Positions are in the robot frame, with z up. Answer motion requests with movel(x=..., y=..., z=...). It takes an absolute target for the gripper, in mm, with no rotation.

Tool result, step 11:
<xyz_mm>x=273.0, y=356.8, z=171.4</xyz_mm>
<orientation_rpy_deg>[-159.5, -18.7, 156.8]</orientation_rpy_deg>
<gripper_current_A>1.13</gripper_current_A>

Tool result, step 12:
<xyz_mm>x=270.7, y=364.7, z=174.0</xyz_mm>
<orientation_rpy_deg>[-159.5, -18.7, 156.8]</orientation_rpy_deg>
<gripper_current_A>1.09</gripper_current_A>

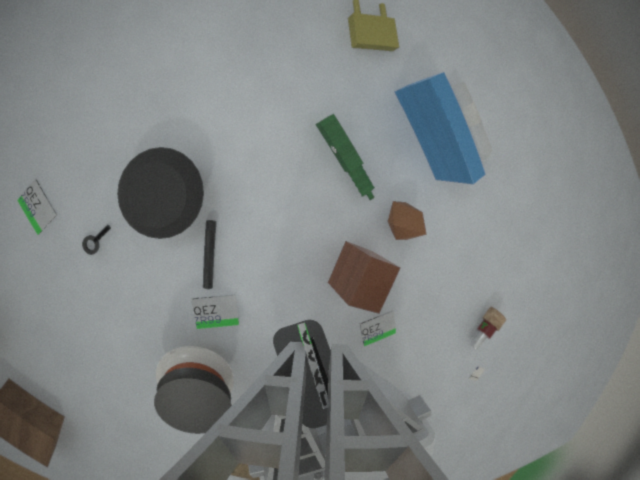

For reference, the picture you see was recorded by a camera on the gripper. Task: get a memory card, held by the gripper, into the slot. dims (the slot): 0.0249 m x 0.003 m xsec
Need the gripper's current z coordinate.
174.0
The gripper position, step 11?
x=273.0, y=356.8, z=171.4
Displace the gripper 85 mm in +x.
movel(x=355.7, y=364.7, z=174.0)
